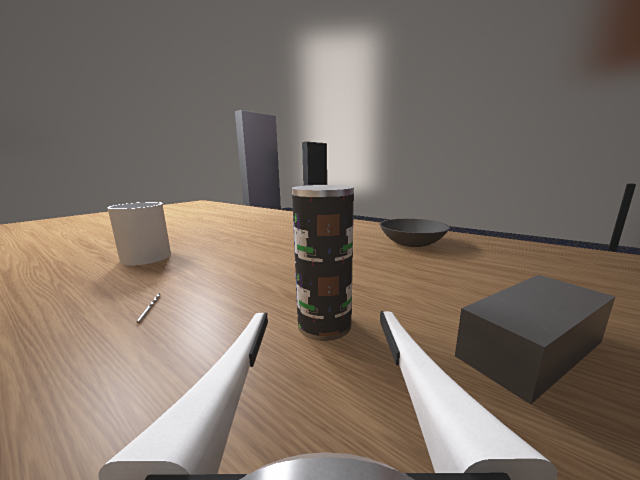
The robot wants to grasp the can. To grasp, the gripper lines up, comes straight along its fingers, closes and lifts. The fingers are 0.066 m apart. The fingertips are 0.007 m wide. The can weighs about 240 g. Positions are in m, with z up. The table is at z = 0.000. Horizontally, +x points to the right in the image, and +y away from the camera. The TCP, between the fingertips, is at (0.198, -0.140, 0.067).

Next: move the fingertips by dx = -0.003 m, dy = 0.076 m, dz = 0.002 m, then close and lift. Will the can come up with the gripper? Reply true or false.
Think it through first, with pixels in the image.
Open fingertips: (280, 266) and (357, 265)
Their height above the table: 0.069 m
Way in: clear.
The fingers overlap it by 0.007 m from their tips.
They meet a corner or a slope.
That's too steep for friction to hold.
Answer: false
